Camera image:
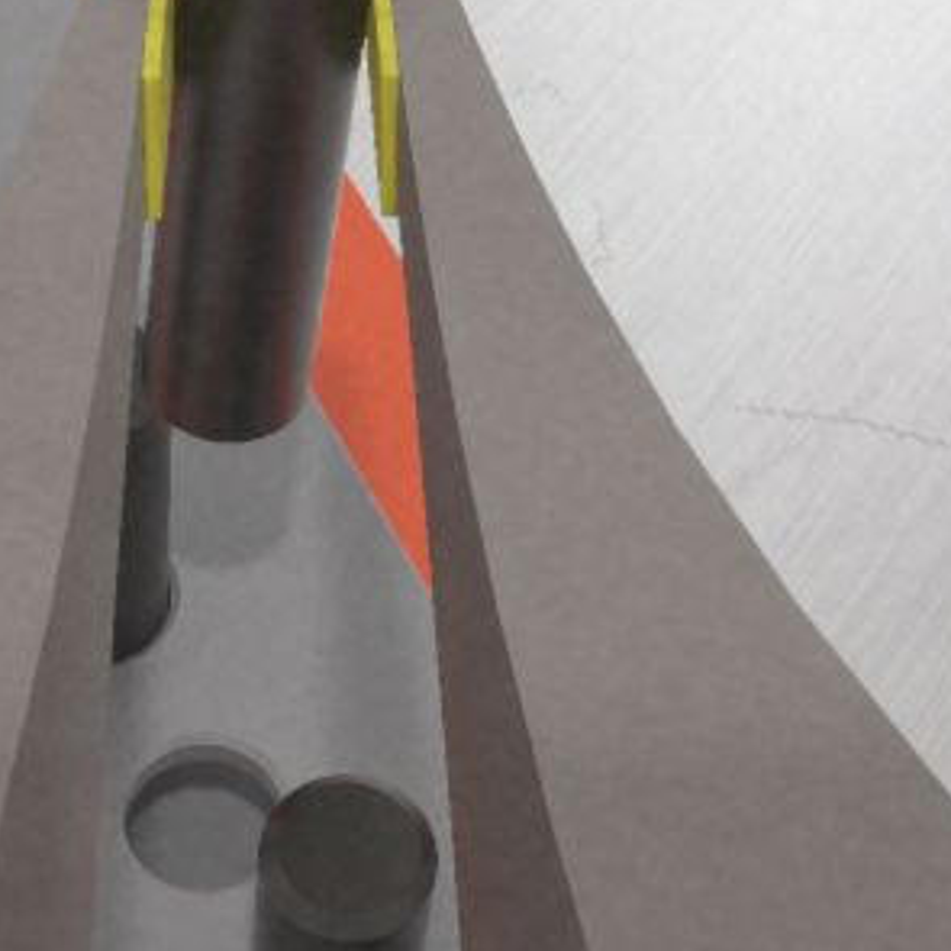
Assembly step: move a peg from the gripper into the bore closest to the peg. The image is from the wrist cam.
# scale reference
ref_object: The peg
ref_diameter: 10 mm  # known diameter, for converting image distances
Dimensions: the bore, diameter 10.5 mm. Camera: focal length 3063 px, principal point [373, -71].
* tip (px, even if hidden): [225, 383]
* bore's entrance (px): [203, 812]
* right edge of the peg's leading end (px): [292, 387]
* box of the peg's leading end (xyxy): [158, 329, 292, 438]
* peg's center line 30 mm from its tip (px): [267, 42]
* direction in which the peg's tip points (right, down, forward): [-0.11, 0.70, 0.71]
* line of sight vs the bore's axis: 28.2°
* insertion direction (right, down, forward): [-0.06, 0.70, 0.71]
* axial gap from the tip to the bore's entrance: 34.5 mm
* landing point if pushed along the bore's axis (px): [212, 687]
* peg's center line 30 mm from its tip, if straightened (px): [240, 42]

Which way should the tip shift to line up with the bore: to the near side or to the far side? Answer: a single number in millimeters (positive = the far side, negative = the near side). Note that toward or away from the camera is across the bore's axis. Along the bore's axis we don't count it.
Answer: -9.2

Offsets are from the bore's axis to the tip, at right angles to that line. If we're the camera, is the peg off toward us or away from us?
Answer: away from us

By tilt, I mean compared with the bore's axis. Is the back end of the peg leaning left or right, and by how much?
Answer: Right, 2.6°
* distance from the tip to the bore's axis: 9.2 mm
